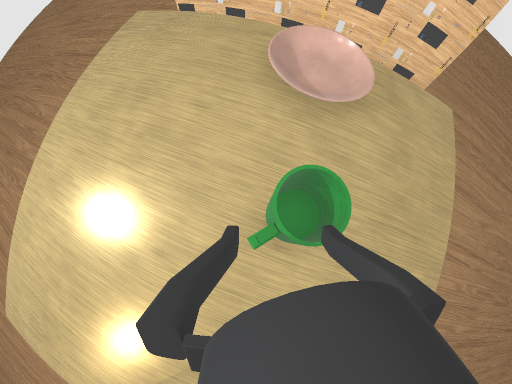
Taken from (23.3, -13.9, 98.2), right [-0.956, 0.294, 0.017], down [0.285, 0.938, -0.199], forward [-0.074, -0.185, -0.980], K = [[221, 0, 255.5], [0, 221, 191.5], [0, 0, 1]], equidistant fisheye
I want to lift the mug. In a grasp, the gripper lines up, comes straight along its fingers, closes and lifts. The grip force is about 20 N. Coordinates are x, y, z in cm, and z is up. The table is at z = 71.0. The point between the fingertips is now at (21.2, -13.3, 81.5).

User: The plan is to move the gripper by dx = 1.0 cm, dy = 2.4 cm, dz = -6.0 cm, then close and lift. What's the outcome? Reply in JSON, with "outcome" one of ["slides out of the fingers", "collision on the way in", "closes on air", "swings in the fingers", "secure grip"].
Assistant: {"outcome": "closes on air"}

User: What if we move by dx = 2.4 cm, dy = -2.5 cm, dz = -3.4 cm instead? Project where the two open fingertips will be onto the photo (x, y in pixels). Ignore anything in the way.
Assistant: (208, 216) and (277, 217)

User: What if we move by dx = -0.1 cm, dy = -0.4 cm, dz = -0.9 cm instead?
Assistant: (239, 230) and (318, 230)
